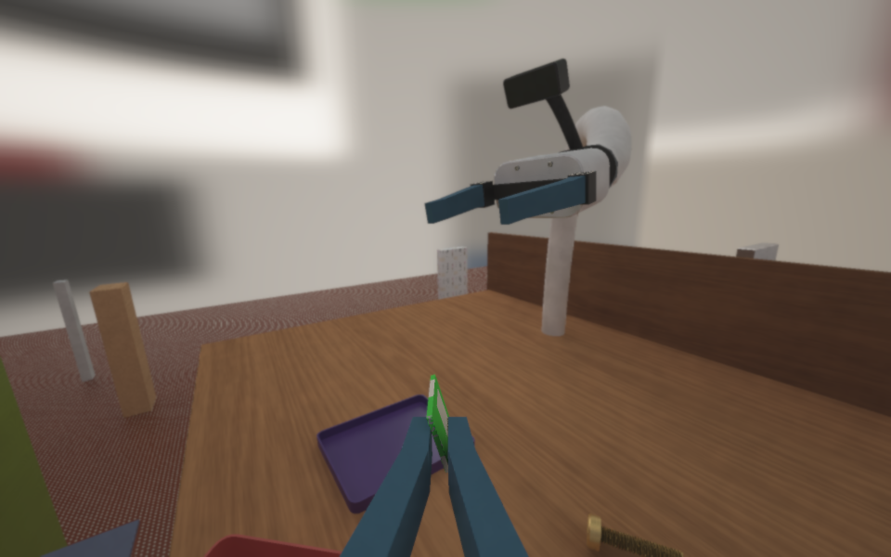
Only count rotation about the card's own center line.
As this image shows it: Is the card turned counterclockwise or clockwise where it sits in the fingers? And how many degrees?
16 deg counterclockwise
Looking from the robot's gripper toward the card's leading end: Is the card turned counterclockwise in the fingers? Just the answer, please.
Yes
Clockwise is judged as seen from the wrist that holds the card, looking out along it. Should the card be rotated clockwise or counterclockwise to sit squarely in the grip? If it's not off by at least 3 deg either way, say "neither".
Clockwise
